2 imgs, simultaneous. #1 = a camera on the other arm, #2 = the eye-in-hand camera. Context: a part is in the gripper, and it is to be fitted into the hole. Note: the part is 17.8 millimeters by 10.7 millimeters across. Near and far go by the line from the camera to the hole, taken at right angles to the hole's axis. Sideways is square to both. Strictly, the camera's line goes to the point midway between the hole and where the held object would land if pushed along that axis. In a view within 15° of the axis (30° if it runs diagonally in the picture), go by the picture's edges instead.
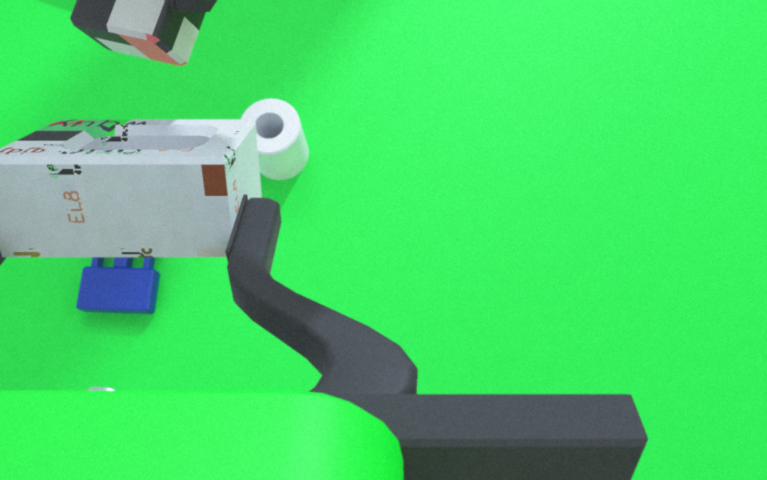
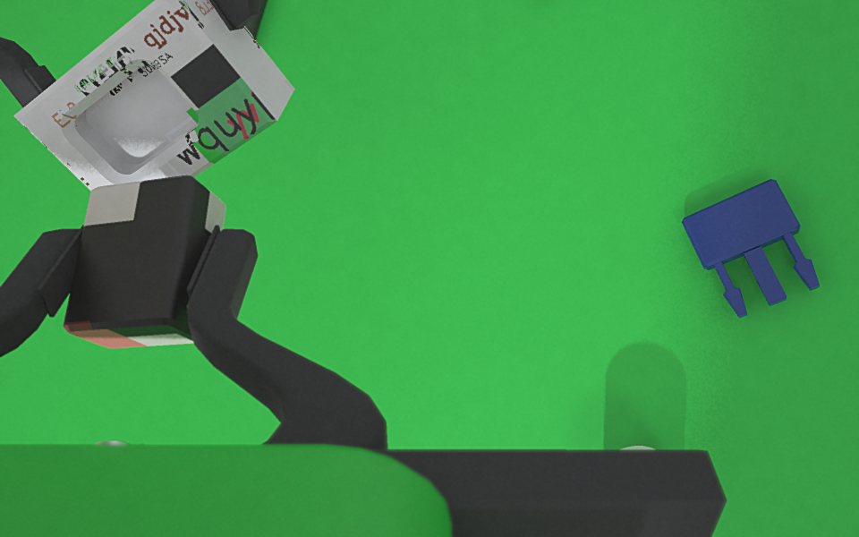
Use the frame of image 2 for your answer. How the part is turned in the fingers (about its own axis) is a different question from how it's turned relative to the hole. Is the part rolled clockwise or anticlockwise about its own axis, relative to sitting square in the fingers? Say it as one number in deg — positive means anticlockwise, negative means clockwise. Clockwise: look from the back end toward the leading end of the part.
15
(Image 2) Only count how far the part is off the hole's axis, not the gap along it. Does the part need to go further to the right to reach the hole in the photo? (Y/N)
N
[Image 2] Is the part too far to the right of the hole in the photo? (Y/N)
Y
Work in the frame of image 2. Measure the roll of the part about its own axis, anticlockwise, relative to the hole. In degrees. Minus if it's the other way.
-20
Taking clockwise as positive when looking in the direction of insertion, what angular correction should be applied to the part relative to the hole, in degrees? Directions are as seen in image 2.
-20°
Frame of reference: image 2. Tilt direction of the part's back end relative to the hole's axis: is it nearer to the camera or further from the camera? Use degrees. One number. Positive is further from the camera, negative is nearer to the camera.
26
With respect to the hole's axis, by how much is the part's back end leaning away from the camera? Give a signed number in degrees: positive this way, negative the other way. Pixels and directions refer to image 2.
26
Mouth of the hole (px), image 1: [142, 136]
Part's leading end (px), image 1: [128, 45]
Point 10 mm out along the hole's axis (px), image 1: [132, 73]
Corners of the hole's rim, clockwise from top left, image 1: [65, 146], [98, 127], [212, 127], [192, 146]
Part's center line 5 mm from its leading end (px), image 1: [138, 18]
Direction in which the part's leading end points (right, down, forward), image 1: [-0.30, 0.95, -0.10]
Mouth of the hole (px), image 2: [132, 126]
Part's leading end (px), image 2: [160, 194]
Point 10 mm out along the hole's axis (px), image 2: [108, 152]
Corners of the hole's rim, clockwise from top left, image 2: [64, 126], [146, 62], [202, 125], [120, 183]
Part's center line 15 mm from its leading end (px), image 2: [145, 287]
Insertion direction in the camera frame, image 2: [0.03, -0.56, 0.83]
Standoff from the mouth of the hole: 13.1 mm
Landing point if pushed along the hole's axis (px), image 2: [187, 157]
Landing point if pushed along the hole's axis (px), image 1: [140, 123]
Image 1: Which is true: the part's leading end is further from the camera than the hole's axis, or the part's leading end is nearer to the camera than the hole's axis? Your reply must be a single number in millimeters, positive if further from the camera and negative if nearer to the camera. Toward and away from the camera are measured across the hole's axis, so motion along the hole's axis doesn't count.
9.7
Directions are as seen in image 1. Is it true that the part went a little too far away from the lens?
Yes
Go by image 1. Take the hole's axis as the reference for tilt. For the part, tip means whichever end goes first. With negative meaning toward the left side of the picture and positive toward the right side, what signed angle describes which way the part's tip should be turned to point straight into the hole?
+27°
